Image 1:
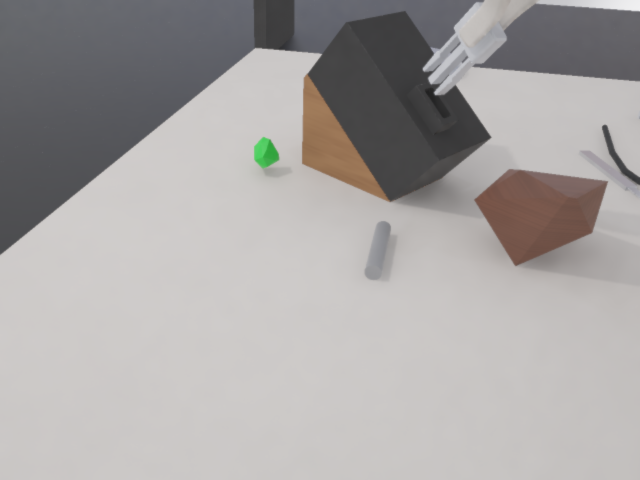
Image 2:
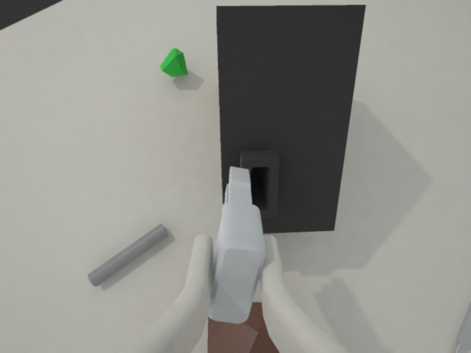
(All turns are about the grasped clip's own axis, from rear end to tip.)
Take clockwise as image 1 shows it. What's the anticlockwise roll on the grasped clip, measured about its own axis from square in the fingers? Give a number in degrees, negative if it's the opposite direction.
-10.6

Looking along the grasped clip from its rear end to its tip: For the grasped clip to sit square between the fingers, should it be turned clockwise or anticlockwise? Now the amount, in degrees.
10.6 deg anticlockwise
